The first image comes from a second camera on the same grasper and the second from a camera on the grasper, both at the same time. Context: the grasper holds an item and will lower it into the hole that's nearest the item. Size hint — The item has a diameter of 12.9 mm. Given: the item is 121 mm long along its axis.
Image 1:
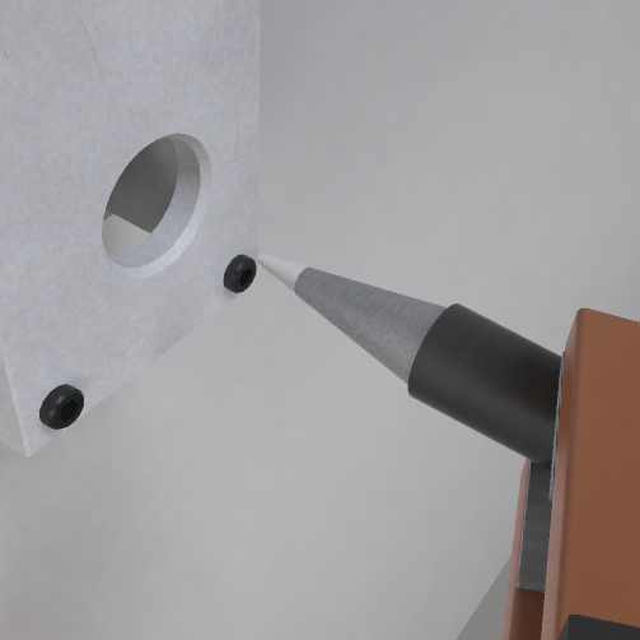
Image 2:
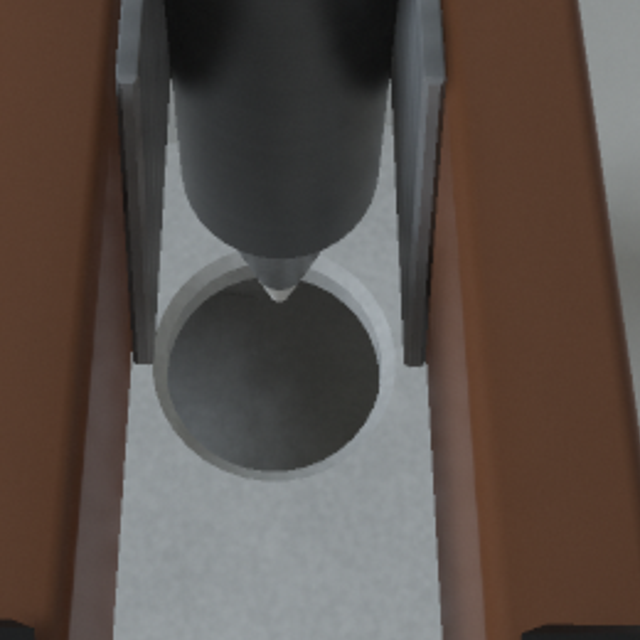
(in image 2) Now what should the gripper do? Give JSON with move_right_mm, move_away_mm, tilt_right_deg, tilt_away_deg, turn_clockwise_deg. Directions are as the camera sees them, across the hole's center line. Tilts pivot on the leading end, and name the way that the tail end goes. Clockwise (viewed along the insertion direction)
{"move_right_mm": -0.3, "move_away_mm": -0.8, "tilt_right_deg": 0, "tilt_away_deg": 0, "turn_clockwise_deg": 0}
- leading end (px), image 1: [260, 258]
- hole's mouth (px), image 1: [160, 207]
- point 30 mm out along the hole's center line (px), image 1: [363, 315]
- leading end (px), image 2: [279, 293]
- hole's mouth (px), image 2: [273, 360]
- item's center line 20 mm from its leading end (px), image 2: [279, 196]
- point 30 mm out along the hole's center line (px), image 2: [276, 230]
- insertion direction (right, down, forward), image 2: [0.01, 0.44, 0.90]
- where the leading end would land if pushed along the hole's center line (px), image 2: [277, 351]
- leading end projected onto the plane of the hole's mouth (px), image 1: [164, 208]
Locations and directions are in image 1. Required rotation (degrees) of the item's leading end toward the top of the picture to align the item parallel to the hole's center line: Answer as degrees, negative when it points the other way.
0
